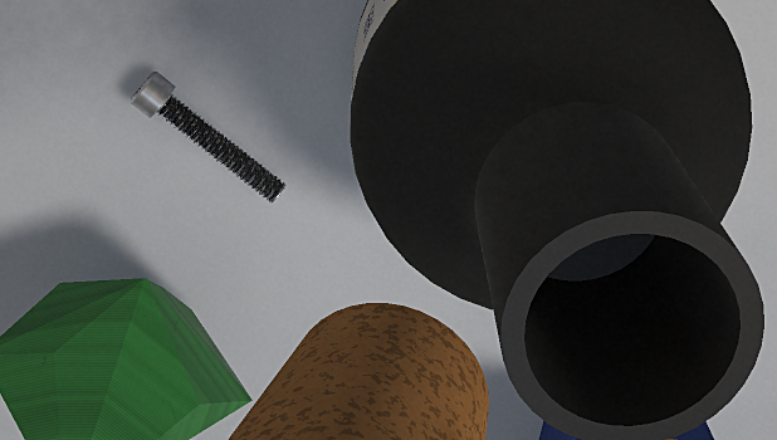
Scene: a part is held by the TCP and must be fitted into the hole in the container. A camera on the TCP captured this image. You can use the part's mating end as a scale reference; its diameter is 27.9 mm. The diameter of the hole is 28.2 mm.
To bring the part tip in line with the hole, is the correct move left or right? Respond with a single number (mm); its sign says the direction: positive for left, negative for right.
-31.6

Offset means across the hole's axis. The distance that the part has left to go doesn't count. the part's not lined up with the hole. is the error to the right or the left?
to the left

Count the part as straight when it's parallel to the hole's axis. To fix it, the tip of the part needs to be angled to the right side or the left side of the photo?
It needs to be angled to the left side.

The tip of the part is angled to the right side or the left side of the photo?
It is angled to the right side.
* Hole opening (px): (632,332)
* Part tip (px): (388,394)
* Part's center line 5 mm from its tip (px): (379,416)
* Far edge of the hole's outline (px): (648,423)
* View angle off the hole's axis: 30.3 degrees
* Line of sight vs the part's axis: 33.2 degrees
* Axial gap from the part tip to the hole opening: 12.2 mm
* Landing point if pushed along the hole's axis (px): (387,345)
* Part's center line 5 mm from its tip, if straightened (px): (388,416)
